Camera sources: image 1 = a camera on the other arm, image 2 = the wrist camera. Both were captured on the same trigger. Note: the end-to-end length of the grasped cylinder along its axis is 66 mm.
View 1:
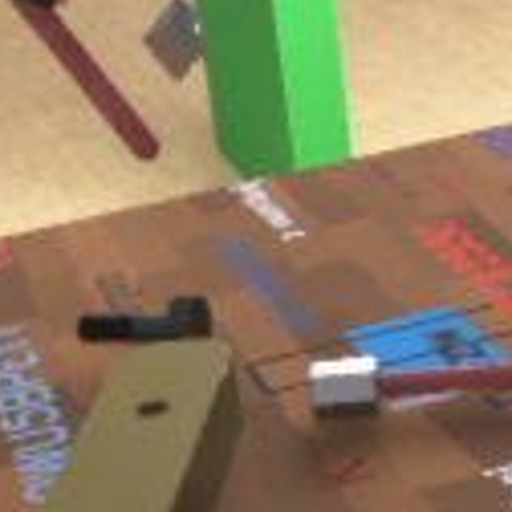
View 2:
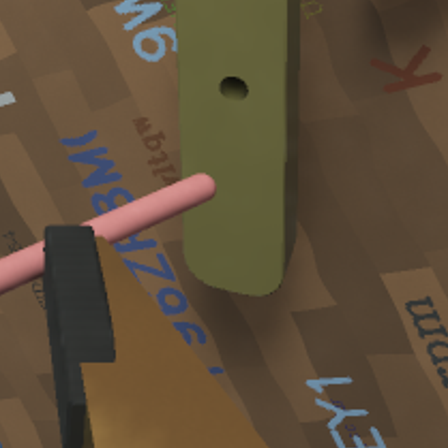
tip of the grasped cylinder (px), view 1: (154, 158)
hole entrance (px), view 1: (153, 408)
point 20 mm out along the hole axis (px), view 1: (133, 305)
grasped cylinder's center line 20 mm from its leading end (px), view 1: (78, 63)
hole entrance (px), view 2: (233, 89)
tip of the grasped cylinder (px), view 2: (211, 183)
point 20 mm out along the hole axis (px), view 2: (209, 135)
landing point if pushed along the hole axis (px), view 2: (266, 69)
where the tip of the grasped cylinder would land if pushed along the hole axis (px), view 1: (195, 392)
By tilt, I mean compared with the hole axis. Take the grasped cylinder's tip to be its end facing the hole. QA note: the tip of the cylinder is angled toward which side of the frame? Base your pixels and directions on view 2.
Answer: Right
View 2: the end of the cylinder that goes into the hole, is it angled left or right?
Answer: right
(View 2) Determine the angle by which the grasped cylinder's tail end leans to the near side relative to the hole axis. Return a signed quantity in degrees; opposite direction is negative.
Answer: -10
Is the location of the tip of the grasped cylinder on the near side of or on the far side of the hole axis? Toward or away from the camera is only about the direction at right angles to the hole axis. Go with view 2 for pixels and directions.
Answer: near side
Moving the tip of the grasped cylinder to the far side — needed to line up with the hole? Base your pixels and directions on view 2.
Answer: yes
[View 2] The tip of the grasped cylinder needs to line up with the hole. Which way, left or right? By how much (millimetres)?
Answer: 4.1 mm left
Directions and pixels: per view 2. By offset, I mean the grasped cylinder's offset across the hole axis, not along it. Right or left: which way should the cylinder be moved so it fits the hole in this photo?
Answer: left
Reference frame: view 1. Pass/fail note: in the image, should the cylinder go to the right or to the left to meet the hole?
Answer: To the left
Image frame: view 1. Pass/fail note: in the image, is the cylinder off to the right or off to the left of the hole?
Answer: Off to the right
